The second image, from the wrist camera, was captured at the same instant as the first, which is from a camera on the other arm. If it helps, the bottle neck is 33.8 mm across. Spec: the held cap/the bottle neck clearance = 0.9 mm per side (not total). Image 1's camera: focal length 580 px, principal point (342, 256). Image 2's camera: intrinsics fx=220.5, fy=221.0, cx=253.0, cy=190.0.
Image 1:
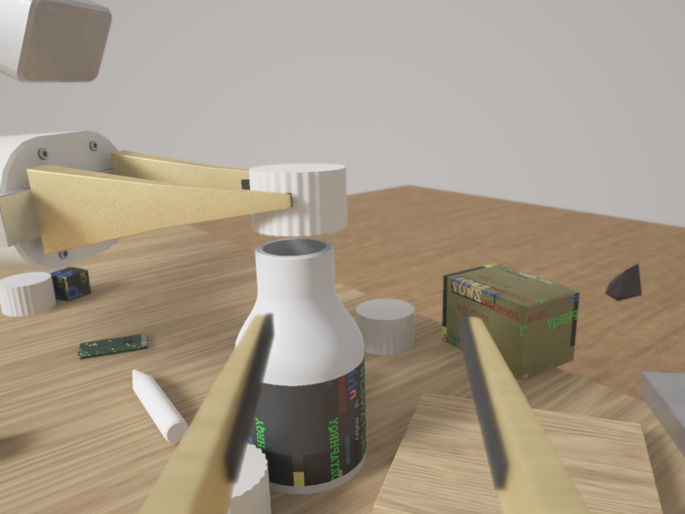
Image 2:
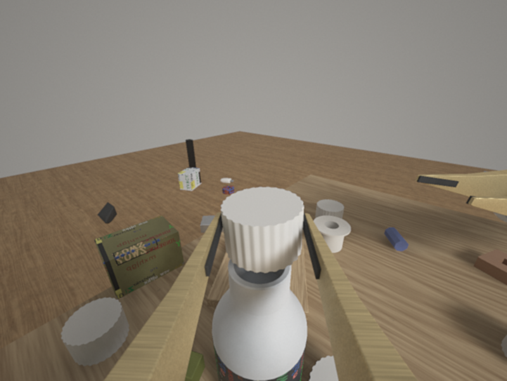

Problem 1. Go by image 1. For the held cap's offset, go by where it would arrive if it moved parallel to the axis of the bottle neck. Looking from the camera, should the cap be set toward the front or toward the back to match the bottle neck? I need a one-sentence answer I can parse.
It should be set toward the back.
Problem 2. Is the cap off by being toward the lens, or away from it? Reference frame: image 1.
Toward the lens, 3.0 mm.
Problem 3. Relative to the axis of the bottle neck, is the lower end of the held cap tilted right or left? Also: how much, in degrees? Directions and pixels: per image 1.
1° left
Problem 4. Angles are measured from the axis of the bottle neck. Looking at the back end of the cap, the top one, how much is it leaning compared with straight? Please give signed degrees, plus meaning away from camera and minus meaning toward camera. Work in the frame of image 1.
+2°
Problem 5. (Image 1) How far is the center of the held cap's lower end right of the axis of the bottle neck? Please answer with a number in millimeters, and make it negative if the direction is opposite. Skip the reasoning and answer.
2.8
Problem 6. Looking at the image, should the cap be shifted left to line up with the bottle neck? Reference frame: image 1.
Yes
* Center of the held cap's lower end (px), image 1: (299, 226)
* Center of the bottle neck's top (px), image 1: (294, 247)
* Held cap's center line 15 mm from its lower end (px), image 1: (298, 191)
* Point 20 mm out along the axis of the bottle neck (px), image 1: (292, 201)
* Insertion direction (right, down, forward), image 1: [0.03, 0.96, 0.28]
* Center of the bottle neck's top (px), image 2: (259, 263)
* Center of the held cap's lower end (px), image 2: (263, 244)
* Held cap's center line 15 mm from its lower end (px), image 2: (262, 220)
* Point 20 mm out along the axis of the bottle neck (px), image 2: (259, 232)
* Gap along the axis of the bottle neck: 9.6 mm
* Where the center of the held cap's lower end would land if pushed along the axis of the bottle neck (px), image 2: (263, 258)
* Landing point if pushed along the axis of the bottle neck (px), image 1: (301, 248)
